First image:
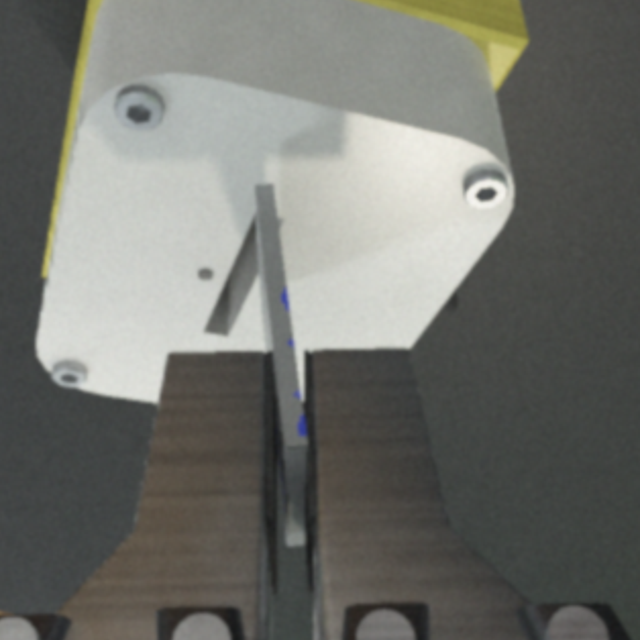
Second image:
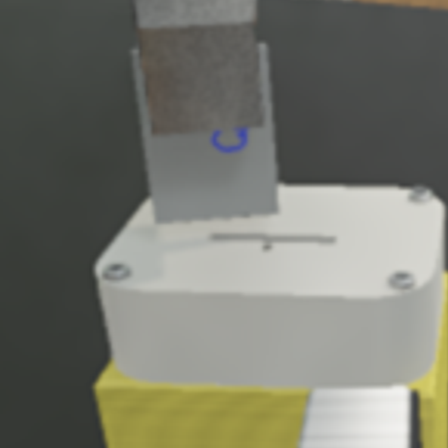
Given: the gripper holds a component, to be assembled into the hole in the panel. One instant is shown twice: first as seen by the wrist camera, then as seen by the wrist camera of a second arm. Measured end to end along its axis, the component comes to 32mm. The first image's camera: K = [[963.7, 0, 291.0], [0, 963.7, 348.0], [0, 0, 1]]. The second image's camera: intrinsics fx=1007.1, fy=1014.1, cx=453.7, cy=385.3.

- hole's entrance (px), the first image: (240, 280)
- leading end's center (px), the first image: (266, 252)
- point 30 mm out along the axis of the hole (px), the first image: (237, 491)
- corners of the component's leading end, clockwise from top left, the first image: (253, 183), (273, 182), (277, 310), (261, 311)
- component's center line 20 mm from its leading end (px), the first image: (284, 398)
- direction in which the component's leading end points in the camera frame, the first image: [-0.11, -0.83, 0.54]
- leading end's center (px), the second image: (217, 218)
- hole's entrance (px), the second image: (272, 238)
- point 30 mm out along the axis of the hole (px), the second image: (257, 85)
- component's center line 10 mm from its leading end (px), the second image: (212, 167)
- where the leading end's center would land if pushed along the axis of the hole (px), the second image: (220, 236)
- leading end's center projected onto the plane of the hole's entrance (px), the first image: (266, 228)
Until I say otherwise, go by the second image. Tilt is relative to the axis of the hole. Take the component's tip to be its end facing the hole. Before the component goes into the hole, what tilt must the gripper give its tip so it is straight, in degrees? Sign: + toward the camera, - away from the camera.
-5°
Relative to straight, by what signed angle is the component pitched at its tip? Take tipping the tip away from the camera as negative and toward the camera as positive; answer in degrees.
+5°
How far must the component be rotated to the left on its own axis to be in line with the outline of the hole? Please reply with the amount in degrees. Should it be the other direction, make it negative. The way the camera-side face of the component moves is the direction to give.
19
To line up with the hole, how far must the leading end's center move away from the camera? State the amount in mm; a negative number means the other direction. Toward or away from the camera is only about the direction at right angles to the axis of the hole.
-3.1
